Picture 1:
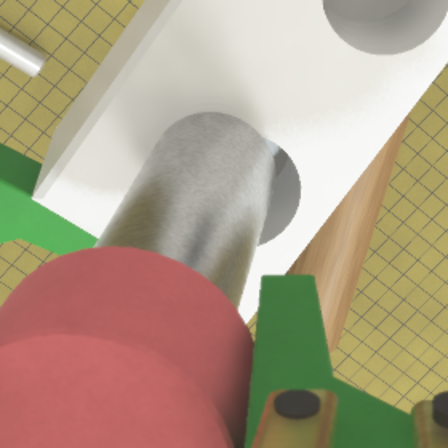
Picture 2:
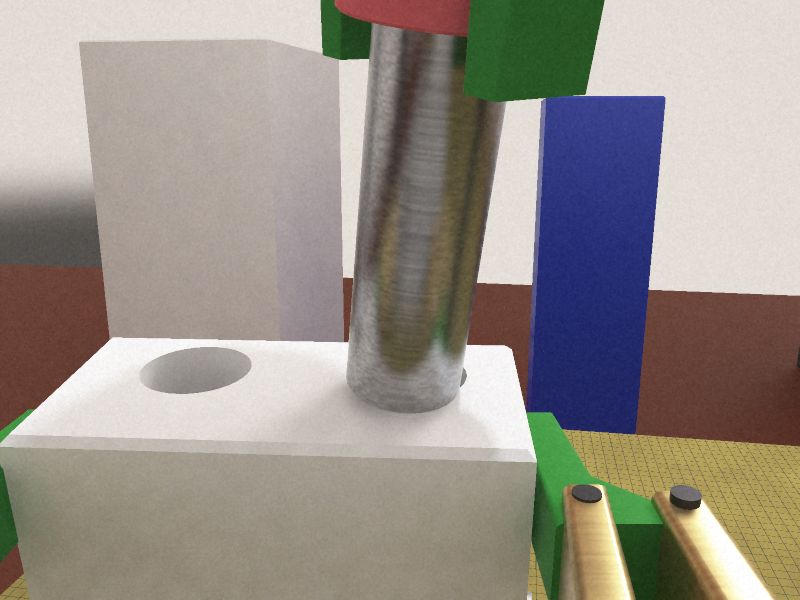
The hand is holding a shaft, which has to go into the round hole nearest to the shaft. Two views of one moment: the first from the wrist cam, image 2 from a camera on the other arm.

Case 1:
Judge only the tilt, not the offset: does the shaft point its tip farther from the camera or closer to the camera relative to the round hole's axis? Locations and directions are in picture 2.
Farther

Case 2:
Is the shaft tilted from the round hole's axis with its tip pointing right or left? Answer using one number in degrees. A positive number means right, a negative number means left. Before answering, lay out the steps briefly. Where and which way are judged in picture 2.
Tip at (403, 378)
50 mm back along its center line: (433, 118)
If it were straight, that would be at (403, 108)
The difference has a component of 29.5 px right
At about 6.14 px/mm, that's 29.5 / 6.14 = 4.8 mm
Its rear end leans asin(4.8 / 50) = 6° that way, so its tip points left
Final answer: -6

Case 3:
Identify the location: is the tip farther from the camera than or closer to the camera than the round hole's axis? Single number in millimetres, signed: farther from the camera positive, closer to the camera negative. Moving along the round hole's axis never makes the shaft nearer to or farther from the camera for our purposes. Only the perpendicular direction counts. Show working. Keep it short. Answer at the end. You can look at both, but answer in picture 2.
Picture 2: tip at (403, 378), round hole at (411, 373)
Picture 1: tip at (213, 171), round hole at (238, 192)
Let g be the gap along the axis, d the offset away from picture 2's camera, and s the offset to the right in picture 2
s ≈ -1.6 mm
In picture 2 it looks -0.9 mm out along the axis: 0.9 g + 0.43 d = -0.9
In picture 1 it looks -4.0 mm across the axis (right is positive): 0.79 d - 0.61 s = -4.0
Solving: g = 2.0 mm, d = -6.3 mm
Final answer: -6.3

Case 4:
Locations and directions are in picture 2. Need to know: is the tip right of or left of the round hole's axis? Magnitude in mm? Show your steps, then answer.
Tip at (403, 378), round hole at (411, 373)
Gap along the axis ≈ 2.0 mm
Pushed straight in, it lands at (403, 387)
Its miss has a component of 8.0 px left
Scale that way ≈ 5.11 px/mm
Offset = 8.0 / 5.11 = 1.6 mm
Final answer: 1.6 mm left
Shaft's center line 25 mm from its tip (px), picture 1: (186, 232)
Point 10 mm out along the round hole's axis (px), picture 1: (240, 215)
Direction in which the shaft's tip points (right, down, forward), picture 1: [0.09, -0.30, 0.95]
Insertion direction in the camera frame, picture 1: [-0.09, -0.30, 0.95]
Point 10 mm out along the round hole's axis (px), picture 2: (411, 327)
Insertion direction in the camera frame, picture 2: [0.00, 0.94, 0.35]
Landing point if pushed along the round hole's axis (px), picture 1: (213, 167)

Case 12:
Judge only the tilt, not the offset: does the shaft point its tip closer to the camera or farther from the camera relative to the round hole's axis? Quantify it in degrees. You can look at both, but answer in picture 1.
1° farther
